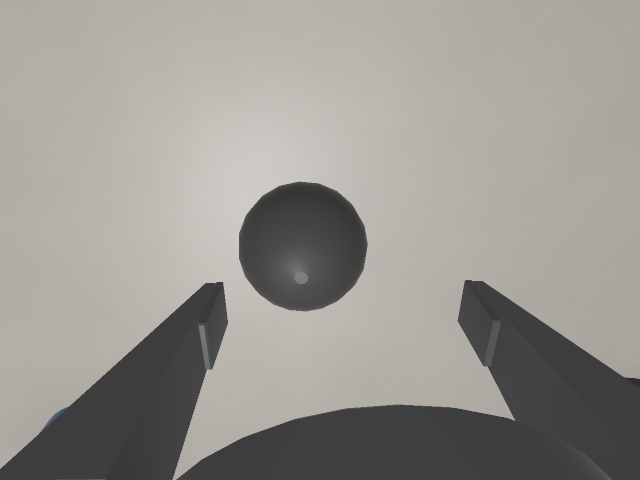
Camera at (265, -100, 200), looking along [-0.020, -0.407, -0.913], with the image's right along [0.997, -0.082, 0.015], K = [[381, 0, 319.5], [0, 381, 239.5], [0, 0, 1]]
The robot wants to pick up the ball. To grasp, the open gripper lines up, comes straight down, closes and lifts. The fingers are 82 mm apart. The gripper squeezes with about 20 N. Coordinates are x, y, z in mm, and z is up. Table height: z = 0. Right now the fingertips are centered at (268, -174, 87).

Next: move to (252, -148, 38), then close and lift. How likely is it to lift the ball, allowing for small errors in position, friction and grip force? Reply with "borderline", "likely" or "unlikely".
unlikely

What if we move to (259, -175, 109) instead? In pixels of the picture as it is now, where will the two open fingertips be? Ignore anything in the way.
(180, 350) and (455, 347)

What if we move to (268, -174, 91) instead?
(223, 309) and (464, 306)
